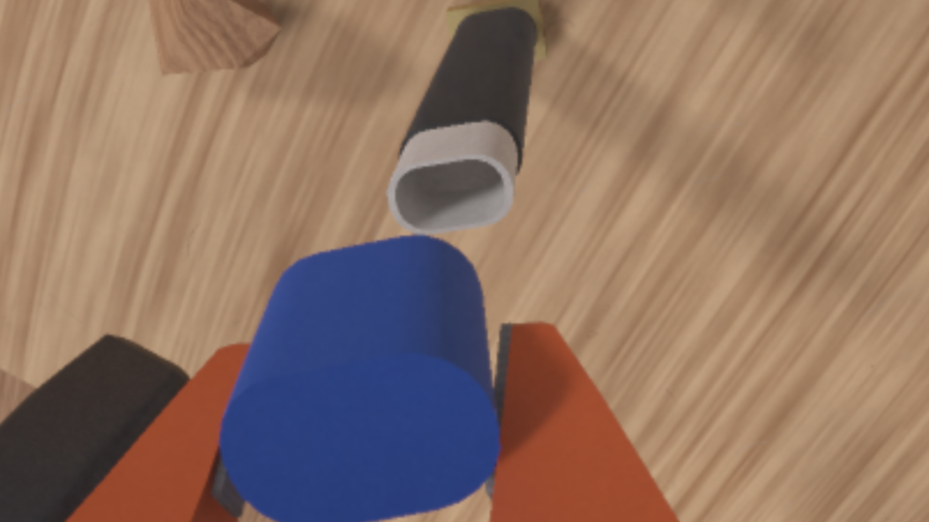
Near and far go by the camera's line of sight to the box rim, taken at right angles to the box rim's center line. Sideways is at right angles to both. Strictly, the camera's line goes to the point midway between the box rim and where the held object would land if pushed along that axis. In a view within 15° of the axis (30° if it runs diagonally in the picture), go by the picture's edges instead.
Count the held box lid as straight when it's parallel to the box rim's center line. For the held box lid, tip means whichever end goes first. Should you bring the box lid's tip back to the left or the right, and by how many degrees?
The right, 4.3°
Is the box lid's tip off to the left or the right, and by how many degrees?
The left, 4.3°
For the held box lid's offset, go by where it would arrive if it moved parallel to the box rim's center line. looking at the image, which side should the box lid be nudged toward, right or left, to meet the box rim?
right
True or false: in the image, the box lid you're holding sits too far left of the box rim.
True
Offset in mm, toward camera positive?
8.6 mm
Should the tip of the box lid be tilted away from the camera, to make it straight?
No
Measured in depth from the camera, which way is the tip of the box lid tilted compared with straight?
Away from the camera
